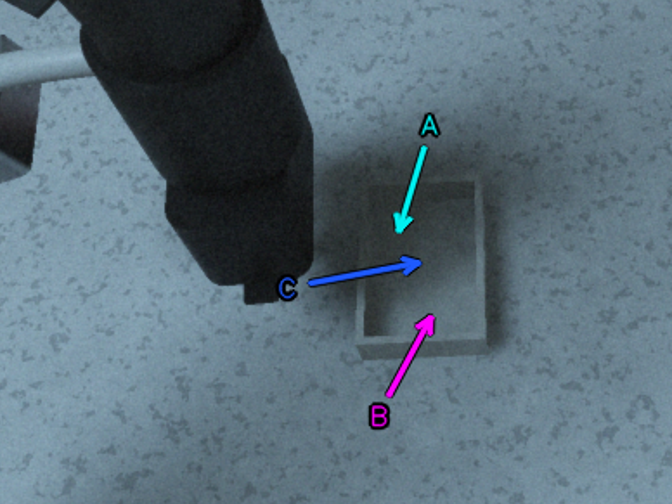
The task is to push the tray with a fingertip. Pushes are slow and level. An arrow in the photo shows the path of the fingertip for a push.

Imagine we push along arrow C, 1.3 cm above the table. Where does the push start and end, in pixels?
From (310, 283) to (417, 263)

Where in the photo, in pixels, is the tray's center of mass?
(423, 268)

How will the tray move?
It slides along with almost no turn.
